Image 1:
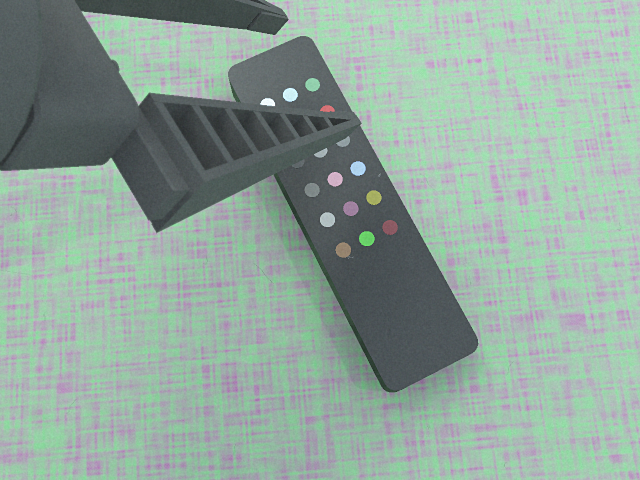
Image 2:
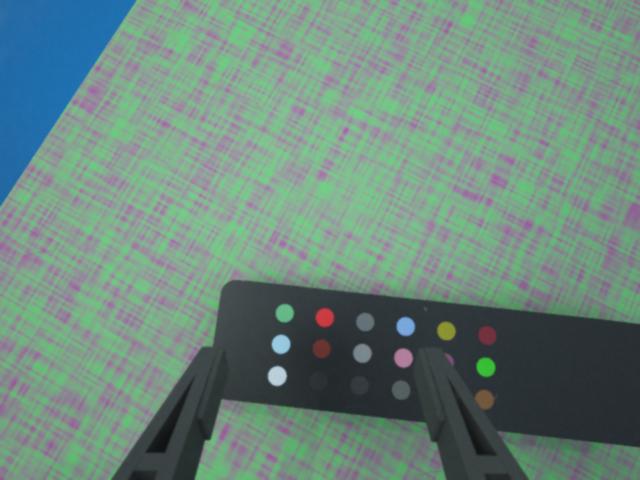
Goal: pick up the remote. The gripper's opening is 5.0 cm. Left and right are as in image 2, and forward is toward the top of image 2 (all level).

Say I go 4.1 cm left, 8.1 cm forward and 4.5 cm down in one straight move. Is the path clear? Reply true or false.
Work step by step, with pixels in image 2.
Path of the gripper's tip: (321, 359) to (225, 141)
Height above the table: 6.2 cm to 1.7 cm
Nothing is in the way.
Answer: true
